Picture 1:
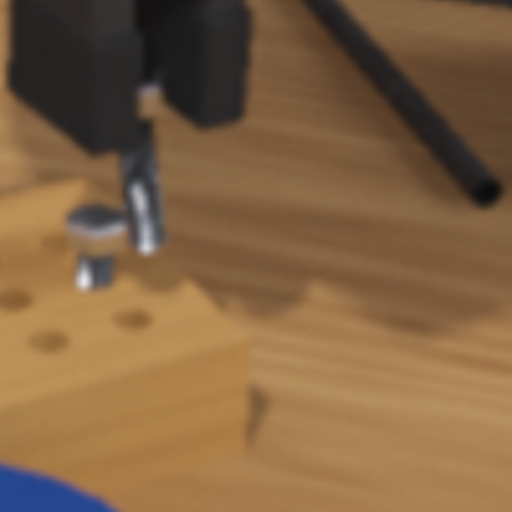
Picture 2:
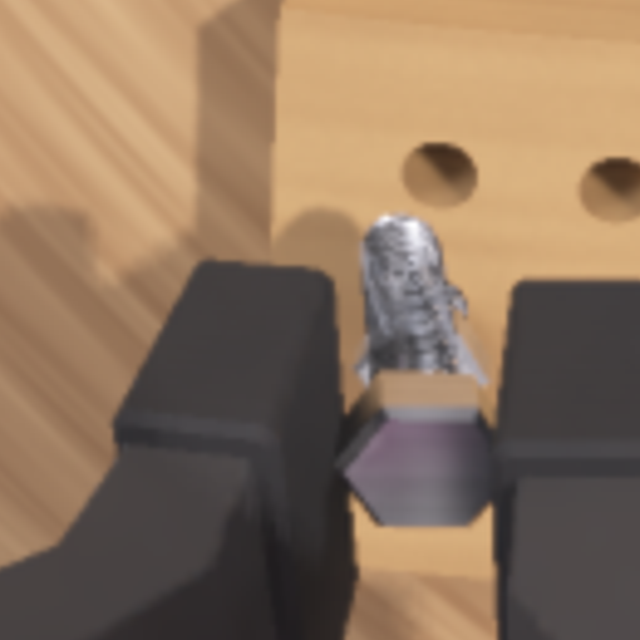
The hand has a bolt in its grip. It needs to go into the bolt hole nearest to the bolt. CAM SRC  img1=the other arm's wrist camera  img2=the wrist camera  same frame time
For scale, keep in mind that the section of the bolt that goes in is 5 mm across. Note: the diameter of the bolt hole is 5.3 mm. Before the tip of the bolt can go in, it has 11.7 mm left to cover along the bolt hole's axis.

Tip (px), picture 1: (147, 241)
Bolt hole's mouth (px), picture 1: (132, 319)
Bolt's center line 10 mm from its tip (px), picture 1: (139, 175)
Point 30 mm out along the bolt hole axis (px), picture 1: (138, 113)
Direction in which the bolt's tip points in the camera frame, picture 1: [0.12, 0.77, 0.62]
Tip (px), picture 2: (400, 246)
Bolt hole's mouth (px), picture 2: (439, 175)
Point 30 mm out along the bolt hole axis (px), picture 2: (397, 419)
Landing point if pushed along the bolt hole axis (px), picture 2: (417, 167)
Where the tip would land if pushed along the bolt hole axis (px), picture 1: (144, 318)
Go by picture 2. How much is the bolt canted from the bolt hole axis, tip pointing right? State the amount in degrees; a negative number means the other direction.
-8
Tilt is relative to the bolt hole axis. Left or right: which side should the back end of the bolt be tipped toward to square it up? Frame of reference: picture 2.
Left
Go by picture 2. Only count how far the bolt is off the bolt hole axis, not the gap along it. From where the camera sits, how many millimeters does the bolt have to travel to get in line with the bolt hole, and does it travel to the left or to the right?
1.6 mm, to the right
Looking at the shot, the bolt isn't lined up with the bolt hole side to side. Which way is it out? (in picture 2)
Left
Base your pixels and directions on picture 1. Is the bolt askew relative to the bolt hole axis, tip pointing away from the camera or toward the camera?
Away
